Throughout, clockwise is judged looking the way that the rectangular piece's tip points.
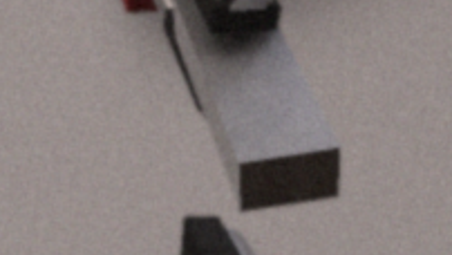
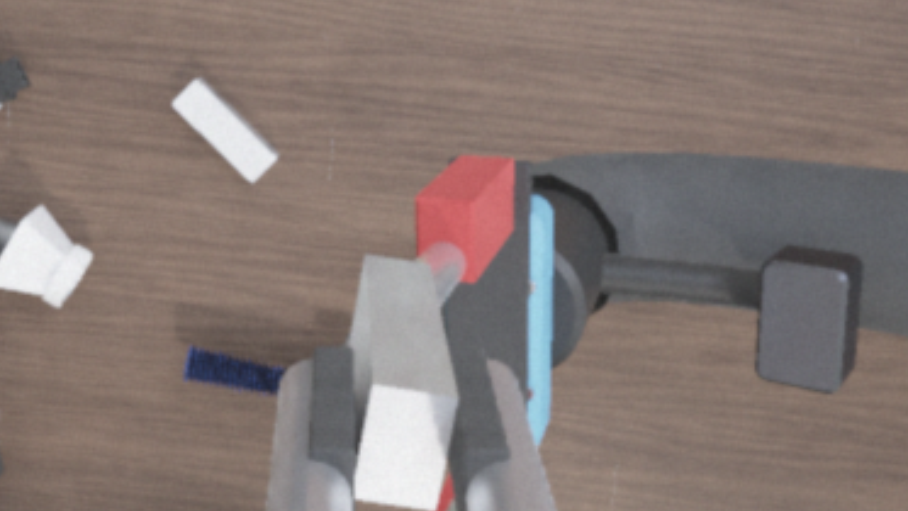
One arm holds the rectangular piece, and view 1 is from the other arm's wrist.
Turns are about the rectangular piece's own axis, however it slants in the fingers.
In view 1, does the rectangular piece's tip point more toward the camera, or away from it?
Toward
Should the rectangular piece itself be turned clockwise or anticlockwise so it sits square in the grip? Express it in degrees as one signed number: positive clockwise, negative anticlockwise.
-10
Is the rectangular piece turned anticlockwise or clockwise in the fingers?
Clockwise
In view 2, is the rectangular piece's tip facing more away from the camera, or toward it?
Away
